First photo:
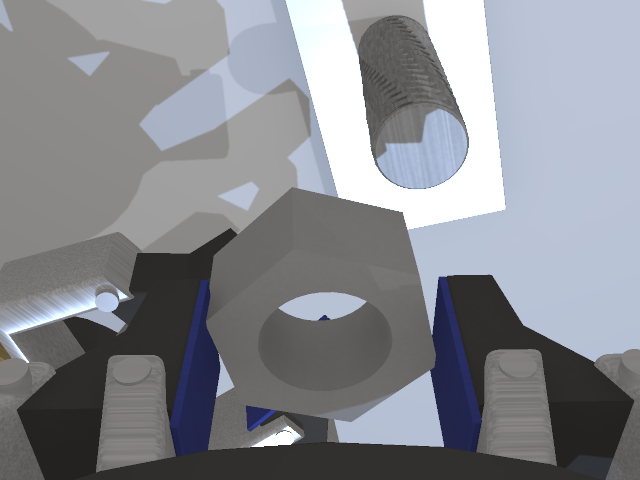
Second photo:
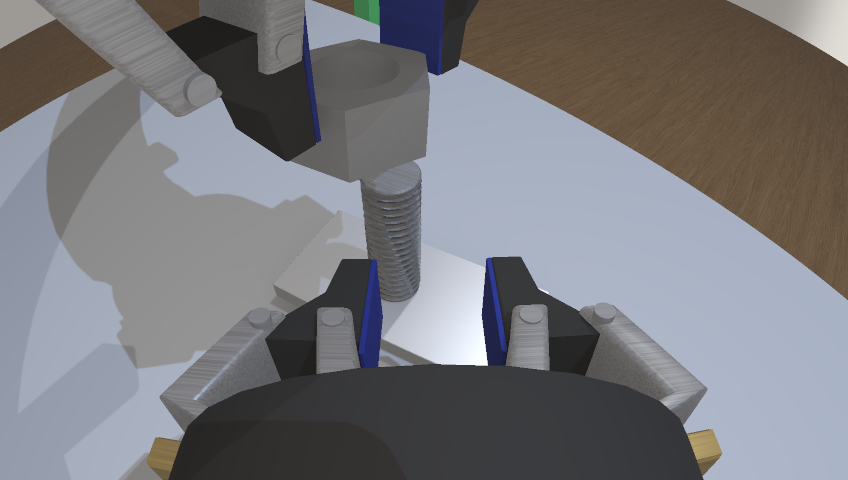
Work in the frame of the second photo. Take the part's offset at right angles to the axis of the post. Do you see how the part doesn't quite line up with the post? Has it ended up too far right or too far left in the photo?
It's ended up too far left.
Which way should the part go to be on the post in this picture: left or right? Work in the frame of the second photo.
right
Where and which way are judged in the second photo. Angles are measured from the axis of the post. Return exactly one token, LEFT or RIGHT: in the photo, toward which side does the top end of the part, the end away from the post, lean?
RIGHT
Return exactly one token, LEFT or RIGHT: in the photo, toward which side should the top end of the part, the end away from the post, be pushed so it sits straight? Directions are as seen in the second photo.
LEFT
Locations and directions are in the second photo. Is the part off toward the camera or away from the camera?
toward the camera
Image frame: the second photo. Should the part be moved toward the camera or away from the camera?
away from the camera
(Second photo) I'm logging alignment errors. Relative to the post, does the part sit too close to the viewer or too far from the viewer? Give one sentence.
It sits too close to the viewer.
